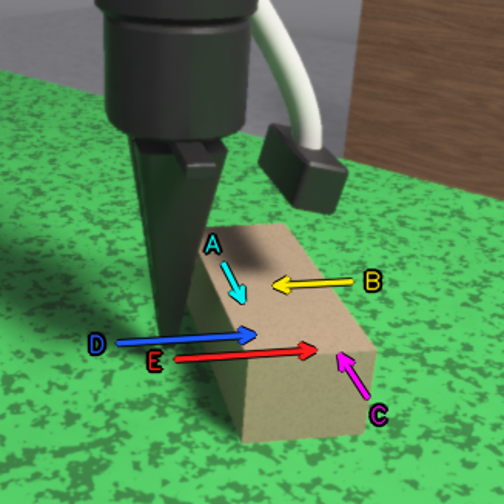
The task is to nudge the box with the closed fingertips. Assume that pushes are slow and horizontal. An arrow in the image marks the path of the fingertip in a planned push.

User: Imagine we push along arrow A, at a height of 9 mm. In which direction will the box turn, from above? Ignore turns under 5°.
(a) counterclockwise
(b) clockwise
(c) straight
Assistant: c
